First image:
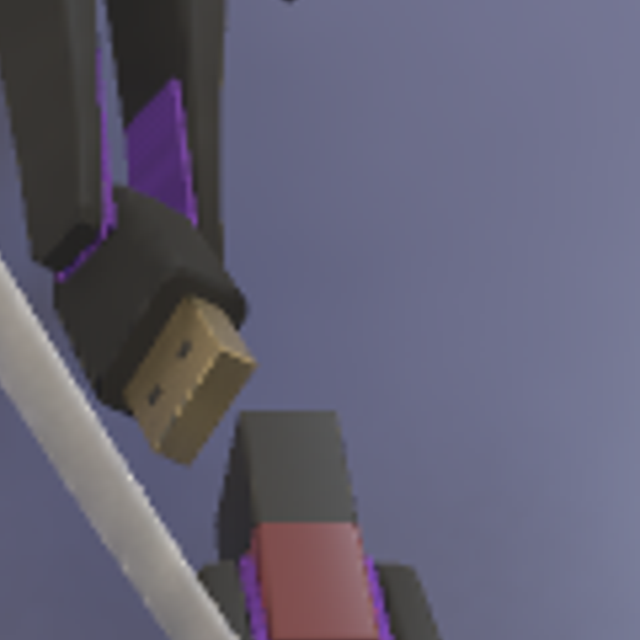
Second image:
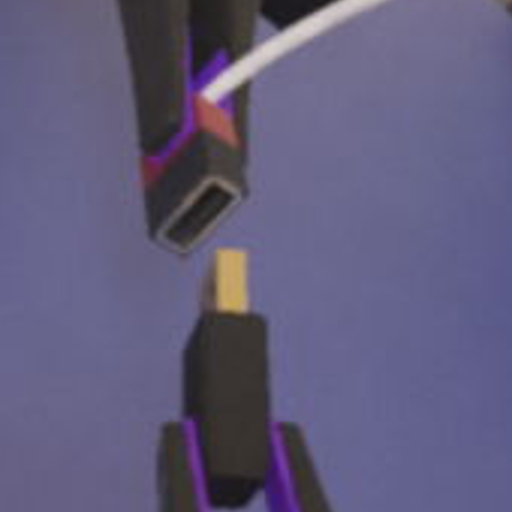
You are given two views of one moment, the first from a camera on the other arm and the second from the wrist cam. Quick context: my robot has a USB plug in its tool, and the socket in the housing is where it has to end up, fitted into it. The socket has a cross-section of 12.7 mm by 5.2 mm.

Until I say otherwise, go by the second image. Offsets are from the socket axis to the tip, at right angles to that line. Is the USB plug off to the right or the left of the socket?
It's off to the right.

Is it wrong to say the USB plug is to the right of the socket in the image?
No

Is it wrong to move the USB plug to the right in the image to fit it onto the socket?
Yes

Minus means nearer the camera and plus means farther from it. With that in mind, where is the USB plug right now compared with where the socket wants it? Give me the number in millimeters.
+5 mm

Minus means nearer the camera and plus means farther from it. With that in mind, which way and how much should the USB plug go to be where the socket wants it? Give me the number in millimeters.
-5 mm

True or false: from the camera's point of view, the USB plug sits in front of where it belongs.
False

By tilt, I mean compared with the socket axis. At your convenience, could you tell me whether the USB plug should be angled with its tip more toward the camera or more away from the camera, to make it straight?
Away

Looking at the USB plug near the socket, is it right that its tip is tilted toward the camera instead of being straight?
Yes

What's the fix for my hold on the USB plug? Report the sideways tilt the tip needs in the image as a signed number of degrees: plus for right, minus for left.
-8°

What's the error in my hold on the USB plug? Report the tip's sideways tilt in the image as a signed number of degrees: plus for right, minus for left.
8°

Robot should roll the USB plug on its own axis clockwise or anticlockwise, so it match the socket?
clockwise

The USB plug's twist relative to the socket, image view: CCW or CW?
CCW
